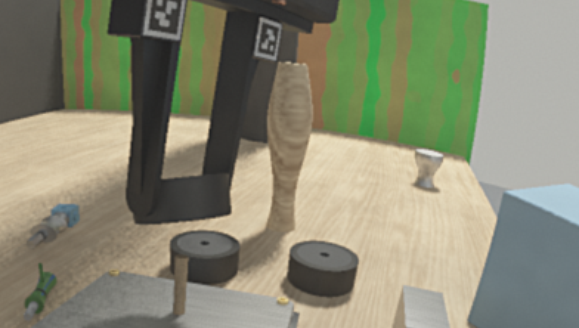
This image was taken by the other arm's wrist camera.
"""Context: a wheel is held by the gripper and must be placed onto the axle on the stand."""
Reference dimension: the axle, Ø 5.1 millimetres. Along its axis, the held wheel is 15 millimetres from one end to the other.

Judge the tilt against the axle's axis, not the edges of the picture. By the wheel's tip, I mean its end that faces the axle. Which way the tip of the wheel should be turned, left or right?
It should be turned to the left.

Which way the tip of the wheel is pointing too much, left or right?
It points too much to the right.

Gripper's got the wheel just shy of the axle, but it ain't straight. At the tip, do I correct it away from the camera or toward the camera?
Away

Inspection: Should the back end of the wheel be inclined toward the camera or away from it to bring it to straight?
The back end should be inclined 10° toward the camera.
